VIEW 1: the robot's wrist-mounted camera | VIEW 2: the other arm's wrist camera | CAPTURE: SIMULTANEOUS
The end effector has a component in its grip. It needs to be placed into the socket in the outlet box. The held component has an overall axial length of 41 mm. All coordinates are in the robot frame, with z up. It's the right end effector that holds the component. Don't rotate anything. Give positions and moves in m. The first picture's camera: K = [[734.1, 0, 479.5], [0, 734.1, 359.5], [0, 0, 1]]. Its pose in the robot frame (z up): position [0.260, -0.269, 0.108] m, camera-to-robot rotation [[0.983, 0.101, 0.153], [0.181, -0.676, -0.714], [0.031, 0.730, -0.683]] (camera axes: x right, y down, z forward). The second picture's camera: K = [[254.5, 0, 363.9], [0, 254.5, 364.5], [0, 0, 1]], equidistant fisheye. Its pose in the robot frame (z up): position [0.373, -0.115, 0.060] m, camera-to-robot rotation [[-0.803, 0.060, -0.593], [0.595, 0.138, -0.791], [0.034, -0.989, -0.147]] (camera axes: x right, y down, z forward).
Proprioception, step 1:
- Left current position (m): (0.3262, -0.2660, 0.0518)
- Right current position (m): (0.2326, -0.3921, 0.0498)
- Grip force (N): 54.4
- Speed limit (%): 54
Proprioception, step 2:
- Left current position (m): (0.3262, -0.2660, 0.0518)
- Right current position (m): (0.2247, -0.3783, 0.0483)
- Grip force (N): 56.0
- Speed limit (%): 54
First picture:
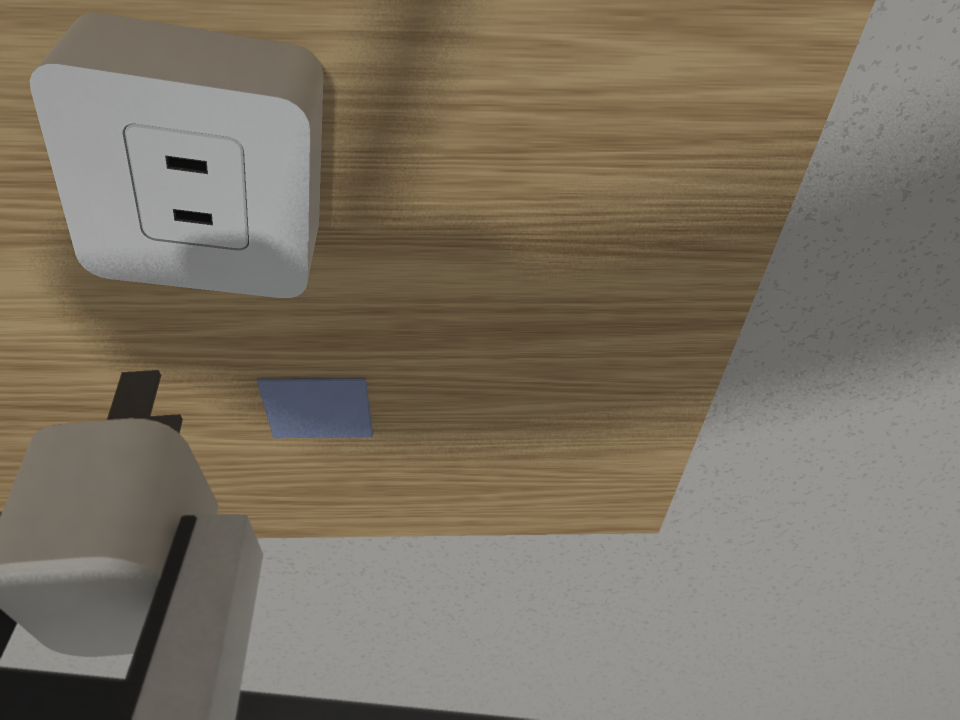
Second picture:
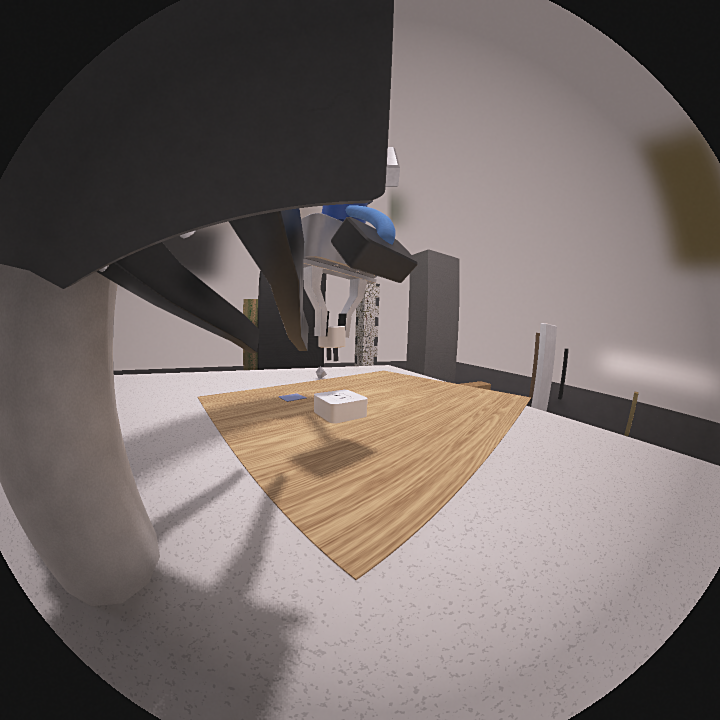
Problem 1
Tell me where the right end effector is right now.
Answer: (0.2247, -0.3783, 0.0483)
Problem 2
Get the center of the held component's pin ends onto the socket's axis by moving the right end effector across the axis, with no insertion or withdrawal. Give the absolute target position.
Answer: (0.2232, -0.3624, 0.0483)
